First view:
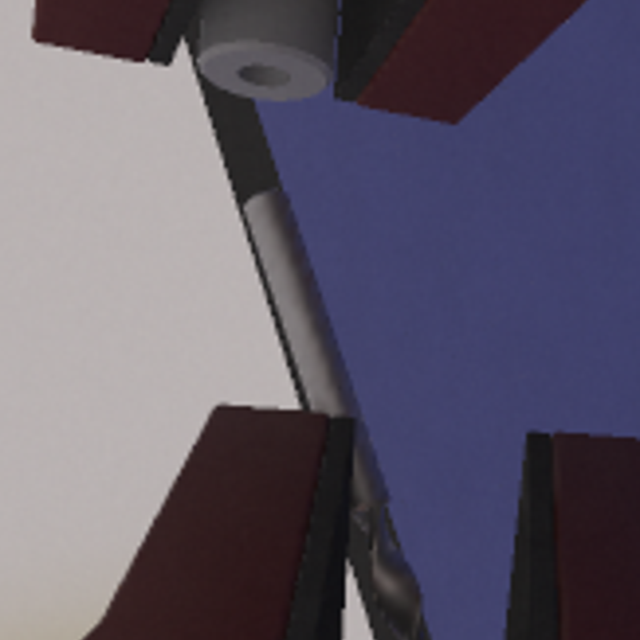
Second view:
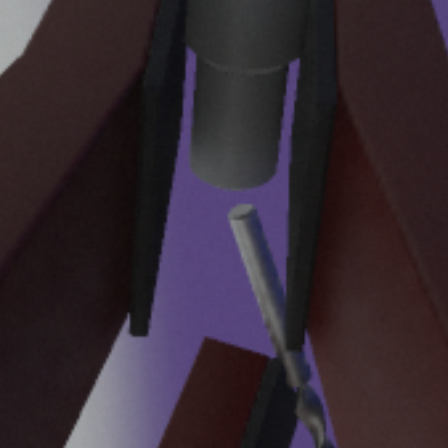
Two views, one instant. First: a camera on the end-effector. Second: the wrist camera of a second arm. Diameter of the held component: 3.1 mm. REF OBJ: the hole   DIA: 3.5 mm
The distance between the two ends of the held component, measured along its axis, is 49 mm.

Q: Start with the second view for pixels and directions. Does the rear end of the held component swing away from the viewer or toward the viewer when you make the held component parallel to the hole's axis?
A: Away
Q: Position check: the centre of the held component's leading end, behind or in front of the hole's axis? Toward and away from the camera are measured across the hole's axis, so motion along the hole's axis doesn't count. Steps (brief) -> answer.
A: The second view: leading end at (241, 209), hole at (232, 166)
The first view: leading end at (264, 198), hole at (264, 76)
Let g be the gap along the axis, d the offset away from the second view's camera, and s the offset to the right in the second view
s ≈ 1.3 mm
In the second view it looks 4.4 mm out along the axis: 0.82 g - 0.57 d = 4.4
In the first view it looks 7.7 mm out along the axis: 0.93 g + 0.37 d + 0.07 s = 7.7
Solving: g = 7.2 mm, d = 2.6 mm
Answer: Behind
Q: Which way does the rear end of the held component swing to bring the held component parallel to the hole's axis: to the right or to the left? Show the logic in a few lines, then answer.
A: Leading end at (241, 209)
30 mm back along its center line: (318, 436)
If it were straight, that would be at (220, 418)
The difference has a component of 98.3 px to the right
At about 8.8 px/mm, that's 98.3 / 8.8 = 11.2 mm
Its rear end leans asin(11.2 / 30) = 22° that way, so its leading end points to the left
Answer: Left
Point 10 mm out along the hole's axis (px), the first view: (250, 224)
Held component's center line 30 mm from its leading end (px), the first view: (408, 625)
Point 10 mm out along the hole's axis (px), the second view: (225, 246)
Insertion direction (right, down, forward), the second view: [0.07, -0.85, -0.53]
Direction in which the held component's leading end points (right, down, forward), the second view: [-0.30, -0.88, -0.38]
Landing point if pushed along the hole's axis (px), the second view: (246, 153)
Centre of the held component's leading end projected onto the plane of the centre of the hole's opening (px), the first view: (274, 94)
